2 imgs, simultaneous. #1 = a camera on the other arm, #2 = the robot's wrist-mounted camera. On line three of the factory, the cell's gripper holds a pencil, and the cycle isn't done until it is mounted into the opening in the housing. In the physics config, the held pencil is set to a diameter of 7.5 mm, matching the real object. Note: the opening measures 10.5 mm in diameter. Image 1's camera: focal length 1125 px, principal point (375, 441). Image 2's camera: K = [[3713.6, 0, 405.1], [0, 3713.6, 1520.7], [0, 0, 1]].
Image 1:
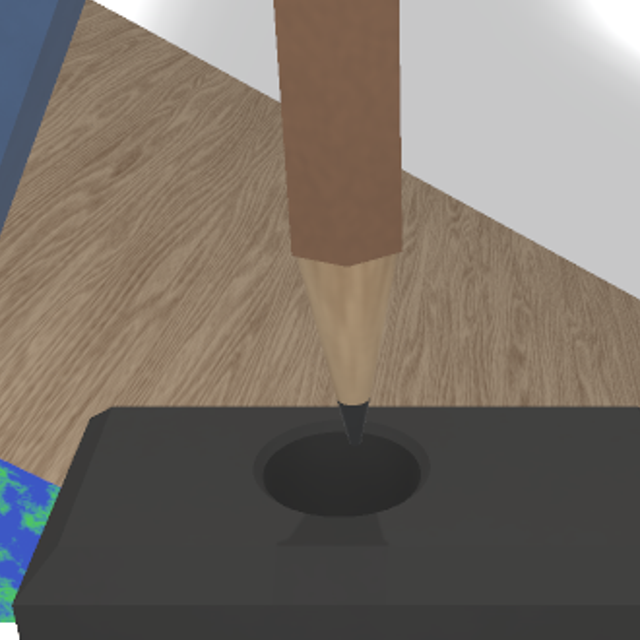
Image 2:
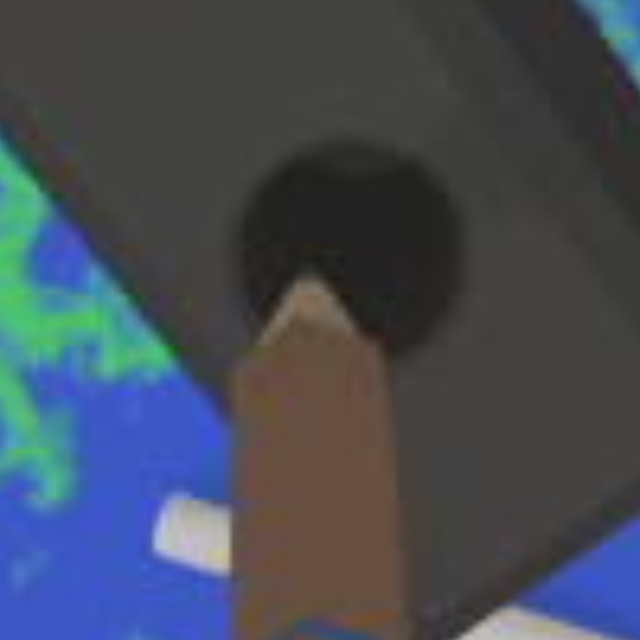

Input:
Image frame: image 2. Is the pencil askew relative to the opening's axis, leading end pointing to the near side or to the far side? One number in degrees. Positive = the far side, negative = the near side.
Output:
0
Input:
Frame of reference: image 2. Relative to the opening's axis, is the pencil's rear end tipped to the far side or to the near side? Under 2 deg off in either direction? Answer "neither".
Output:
neither
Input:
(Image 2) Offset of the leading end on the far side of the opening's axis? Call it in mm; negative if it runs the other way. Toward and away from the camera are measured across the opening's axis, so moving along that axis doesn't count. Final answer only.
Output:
0.5
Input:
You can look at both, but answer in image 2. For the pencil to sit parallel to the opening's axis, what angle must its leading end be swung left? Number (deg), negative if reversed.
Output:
-2
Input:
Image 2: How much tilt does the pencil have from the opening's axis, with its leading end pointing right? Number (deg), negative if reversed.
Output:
-2
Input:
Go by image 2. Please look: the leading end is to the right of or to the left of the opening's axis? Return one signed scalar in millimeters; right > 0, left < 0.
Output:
-2.0
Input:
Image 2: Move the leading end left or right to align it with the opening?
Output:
Right
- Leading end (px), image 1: (355, 442)
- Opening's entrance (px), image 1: (341, 465)
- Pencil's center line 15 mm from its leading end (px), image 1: (346, 232)
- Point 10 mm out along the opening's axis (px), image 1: (339, 328)
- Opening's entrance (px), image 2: (350, 262)
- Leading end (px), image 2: (308, 275)
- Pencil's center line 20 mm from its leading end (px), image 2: (313, 448)
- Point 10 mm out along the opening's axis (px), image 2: (348, 342)
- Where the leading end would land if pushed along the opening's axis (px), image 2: (308, 270)
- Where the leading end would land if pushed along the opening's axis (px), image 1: (355, 450)
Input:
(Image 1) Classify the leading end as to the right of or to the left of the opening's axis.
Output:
Right
